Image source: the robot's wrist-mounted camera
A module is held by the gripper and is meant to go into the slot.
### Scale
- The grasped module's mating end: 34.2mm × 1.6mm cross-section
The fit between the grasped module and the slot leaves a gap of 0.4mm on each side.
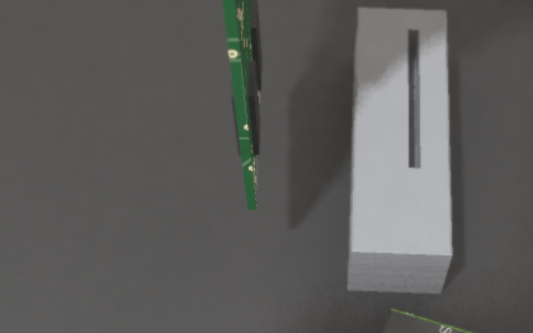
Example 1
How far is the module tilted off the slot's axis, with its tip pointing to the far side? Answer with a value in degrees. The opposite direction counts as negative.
-1
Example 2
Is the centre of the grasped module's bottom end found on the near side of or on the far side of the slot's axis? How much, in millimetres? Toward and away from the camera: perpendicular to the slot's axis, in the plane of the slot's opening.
near side, 16.1 mm
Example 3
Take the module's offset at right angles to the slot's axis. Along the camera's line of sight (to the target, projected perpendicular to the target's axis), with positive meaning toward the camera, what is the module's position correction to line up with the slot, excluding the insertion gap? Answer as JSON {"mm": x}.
{"mm": -16.1}
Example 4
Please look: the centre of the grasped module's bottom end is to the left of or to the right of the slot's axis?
left
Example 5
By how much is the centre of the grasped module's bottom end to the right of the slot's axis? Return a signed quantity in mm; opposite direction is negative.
-30.6
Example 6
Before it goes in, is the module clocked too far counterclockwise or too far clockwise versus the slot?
counterclockwise
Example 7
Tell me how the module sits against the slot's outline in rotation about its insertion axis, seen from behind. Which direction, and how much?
Counterclockwise, 3 degrees
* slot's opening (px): (414, 96)
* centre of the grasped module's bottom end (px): (254, 134)
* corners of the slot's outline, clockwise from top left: (408, 29), (419, 29), (420, 168), (408, 167)
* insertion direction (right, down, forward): [0.00, 0.38, 0.92]
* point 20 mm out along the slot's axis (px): (427, 19)
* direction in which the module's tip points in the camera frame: [0.01, 0.39, 0.92]
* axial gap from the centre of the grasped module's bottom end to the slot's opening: 6.3 mm
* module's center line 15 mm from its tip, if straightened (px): (249, 77)
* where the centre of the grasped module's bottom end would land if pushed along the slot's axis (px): (256, 155)
